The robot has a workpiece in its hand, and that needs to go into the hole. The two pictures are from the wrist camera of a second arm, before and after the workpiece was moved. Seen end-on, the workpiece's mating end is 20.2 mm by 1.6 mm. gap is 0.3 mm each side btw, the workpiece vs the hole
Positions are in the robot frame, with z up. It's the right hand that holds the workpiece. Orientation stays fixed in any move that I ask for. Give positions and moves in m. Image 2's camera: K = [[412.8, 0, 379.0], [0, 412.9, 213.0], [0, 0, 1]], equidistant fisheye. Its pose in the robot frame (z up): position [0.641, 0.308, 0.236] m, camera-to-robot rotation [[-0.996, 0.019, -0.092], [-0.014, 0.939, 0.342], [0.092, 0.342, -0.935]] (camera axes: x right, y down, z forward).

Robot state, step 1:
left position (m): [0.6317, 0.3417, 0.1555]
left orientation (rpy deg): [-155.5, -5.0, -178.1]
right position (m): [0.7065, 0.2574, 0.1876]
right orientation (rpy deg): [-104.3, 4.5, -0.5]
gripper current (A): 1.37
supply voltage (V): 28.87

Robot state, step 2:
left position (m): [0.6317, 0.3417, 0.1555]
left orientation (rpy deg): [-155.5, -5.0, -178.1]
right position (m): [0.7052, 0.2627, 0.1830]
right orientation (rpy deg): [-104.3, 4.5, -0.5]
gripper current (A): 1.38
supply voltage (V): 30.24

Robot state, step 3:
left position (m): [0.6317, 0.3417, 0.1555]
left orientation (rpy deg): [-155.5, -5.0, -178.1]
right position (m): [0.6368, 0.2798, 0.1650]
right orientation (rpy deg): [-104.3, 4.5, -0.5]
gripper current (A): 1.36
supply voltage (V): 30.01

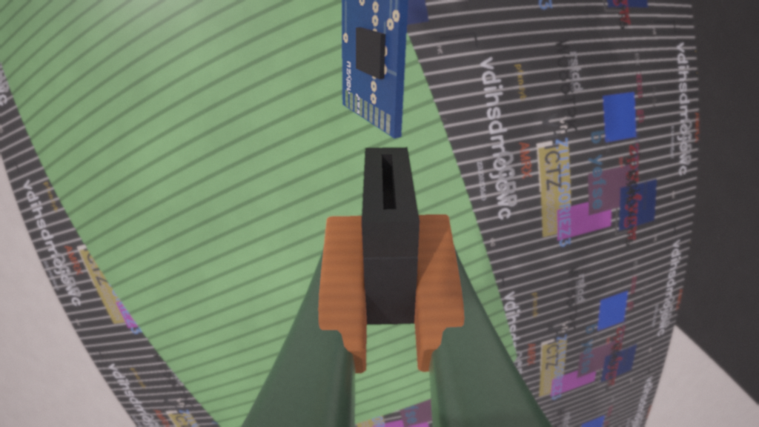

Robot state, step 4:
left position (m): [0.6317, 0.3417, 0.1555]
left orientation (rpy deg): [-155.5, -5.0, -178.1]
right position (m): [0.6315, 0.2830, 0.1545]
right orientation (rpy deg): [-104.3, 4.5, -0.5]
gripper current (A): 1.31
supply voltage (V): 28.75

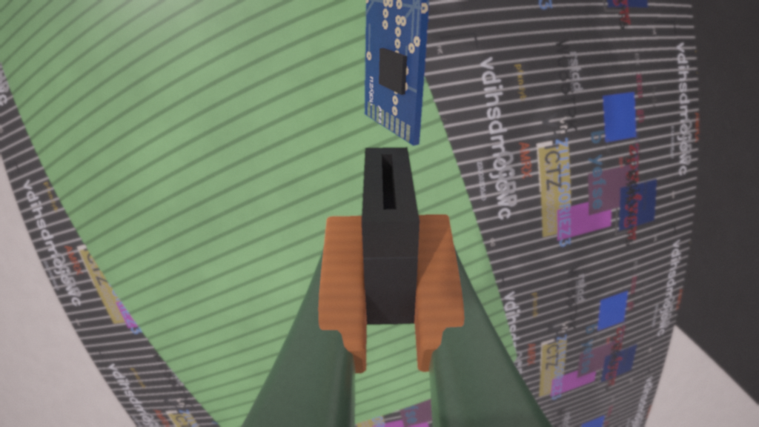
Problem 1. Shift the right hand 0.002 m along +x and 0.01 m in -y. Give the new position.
[0.6335, 0.2730, 0.1545]
